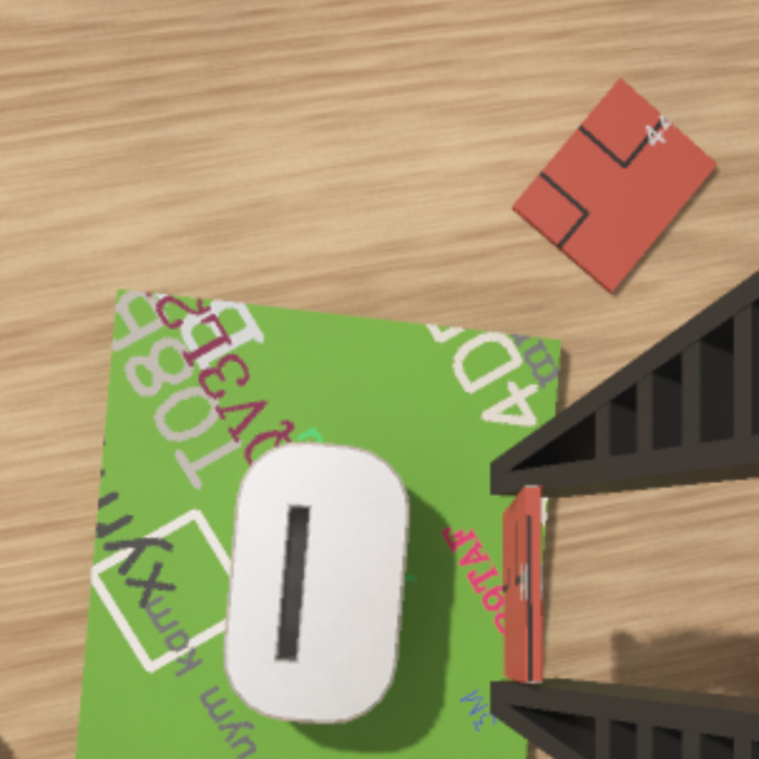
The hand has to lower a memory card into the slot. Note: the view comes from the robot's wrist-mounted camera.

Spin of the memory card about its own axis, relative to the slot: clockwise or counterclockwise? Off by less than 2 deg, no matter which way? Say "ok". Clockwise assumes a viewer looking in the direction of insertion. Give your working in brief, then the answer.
Across its leading end, its midline runs from (509, 513) to (510, 676)
Matched to the slot, that would run from (516, 513) to (503, 676)
So it's rolled about 5° counterclockwise
So: counterclockwise
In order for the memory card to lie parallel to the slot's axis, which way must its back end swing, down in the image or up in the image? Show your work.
Leading end at (510, 594)
30 mm back along its center line: (532, 585)
If it were straight, that would be at (536, 595)
The difference has a component of 10.7 px up in the image
At about 8.1 px/mm, that's 10.7 / 8.1 = 1.3 mm
Its back end leans asin(1.3 / 30) = 2° that way, so its leading end points down in the image
So: down
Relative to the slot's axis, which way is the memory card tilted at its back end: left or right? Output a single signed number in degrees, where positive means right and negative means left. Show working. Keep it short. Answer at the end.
Leading end at (510, 594)
30 mm back along its center line: (532, 585)
If it were straight, that would be at (536, 595)
The difference has a component of 4.3 px left
At about 8.03 px/mm, that's 4.3 / 8.03 = 0.5 mm
Its back end leans asin(0.5 / 30) = 1° that way, so its leading end points right
So: -1
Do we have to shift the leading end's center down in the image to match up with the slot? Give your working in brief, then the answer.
Leading end at (510, 594), slot at (293, 583)
Gap along the axis ≈ 25.8 mm
Pushed straight in, it lands at (493, 593)
Its miss has a component of 10.5 px down in the image
Scale that way ≈ 6.09 px/mm
Offset = 10.5 / 6.09 = 1.7 mm
So: no
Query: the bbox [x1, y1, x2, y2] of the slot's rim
[276, 505, 309, 661]
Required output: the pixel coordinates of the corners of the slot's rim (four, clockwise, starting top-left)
(290, 505), (309, 507), (296, 661), (276, 659)
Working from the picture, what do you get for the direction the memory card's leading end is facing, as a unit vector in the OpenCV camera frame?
[-0.13, 0.04, 0.99]
